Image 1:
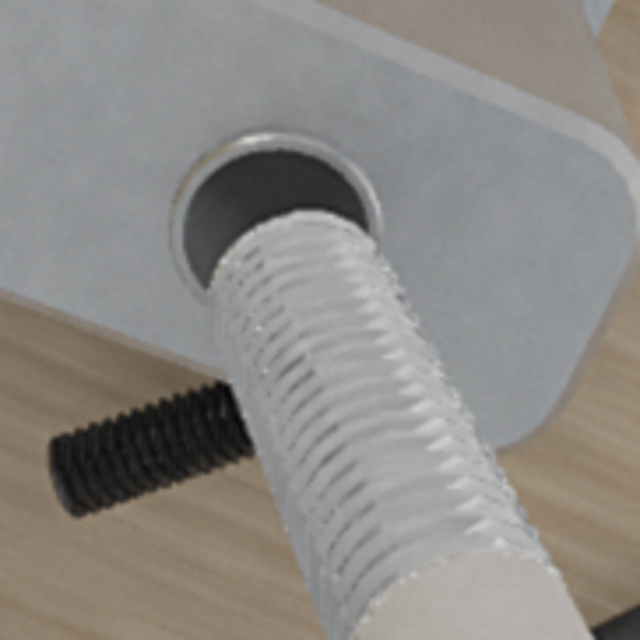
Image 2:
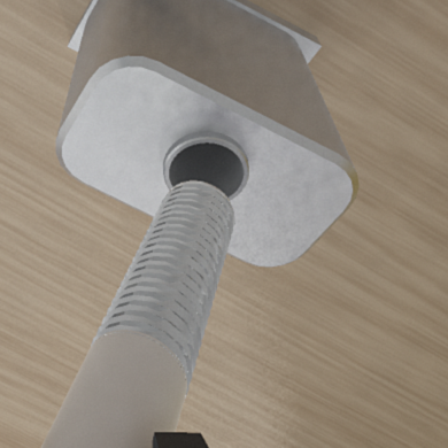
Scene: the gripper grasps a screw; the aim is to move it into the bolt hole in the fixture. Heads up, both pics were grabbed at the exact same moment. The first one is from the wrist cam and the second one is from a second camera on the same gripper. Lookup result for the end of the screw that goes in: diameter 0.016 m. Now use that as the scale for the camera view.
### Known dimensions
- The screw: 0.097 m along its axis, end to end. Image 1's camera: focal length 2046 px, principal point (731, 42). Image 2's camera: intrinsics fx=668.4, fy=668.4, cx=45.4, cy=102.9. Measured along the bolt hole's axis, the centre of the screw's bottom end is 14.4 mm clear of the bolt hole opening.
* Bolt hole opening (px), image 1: (276, 235)
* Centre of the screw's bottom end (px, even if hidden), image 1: (297, 290)
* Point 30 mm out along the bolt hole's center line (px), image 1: (258, 372)
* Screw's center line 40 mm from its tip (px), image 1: (419, 556)
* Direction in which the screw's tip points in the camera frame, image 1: [-0.39, -0.37, 0.84]
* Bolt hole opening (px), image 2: (205, 173)
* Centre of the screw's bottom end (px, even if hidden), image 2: (198, 212)
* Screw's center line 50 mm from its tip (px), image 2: (136, 371)
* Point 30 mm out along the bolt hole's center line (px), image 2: (215, 261)
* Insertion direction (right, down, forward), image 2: [0.15, -0.48, 0.87]
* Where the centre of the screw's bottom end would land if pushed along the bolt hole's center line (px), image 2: (195, 174)
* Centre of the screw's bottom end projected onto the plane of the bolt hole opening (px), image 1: (303, 230)
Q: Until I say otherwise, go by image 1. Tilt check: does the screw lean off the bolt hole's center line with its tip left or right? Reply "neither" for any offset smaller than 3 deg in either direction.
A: Left
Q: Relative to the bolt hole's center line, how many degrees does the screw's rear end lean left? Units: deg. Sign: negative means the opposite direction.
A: -15
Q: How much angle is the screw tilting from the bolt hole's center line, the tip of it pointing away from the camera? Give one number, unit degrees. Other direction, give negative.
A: -5
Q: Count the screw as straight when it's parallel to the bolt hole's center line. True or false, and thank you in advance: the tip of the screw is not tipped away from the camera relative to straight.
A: True
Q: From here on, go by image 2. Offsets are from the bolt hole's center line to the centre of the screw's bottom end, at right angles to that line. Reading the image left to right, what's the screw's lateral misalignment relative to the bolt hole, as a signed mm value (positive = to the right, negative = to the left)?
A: -2.5 mm
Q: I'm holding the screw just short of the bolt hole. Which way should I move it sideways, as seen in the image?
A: Right.
